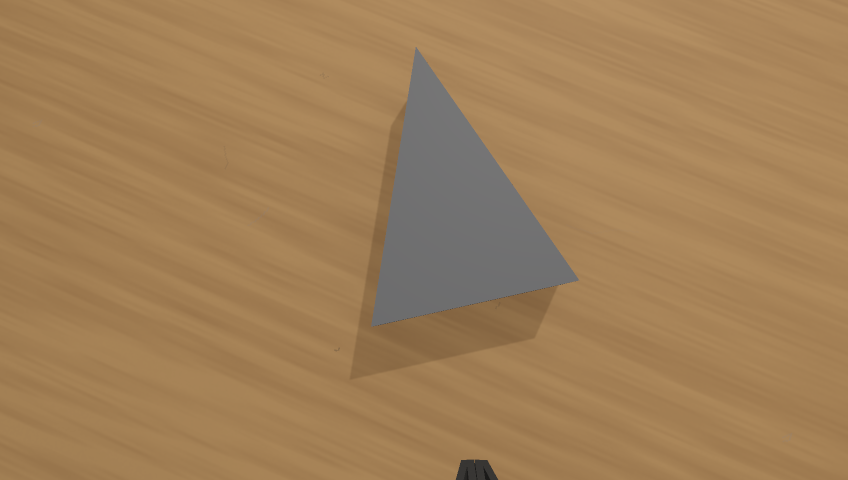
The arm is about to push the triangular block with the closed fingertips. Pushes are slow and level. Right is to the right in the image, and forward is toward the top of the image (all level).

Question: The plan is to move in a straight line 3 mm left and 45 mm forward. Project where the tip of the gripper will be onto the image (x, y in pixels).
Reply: [457, 276]

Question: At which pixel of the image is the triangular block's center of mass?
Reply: [452, 221]

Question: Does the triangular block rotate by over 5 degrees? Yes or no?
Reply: No
